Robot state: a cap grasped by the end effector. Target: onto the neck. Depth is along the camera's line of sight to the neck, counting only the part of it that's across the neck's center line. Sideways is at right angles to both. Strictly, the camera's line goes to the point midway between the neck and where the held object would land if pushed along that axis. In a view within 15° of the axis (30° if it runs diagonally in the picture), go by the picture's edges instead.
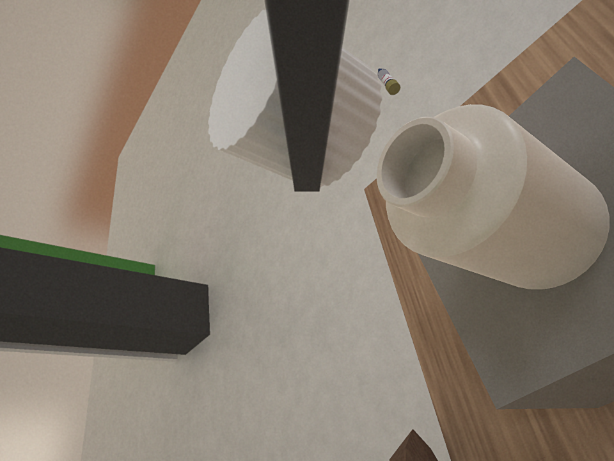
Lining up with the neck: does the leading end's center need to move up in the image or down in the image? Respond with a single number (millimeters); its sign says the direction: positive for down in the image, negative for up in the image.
-1.7
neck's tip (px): (410, 161)
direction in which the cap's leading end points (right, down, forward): [0.77, 0.26, 0.58]
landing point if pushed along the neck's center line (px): (404, 163)

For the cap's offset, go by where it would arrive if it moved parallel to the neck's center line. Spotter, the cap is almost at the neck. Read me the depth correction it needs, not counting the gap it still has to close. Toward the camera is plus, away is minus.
+1.9 mm

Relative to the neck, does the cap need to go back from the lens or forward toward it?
Forward toward the lens, 1.9 mm.
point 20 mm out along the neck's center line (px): (368, 138)
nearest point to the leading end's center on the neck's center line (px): (338, 122)
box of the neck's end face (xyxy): [376, 117, 450, 204]
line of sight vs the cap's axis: 57°
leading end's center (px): (332, 126)

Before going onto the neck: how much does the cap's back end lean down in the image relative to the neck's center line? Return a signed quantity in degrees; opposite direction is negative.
-1

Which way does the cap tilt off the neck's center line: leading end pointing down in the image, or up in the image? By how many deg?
down, 1°
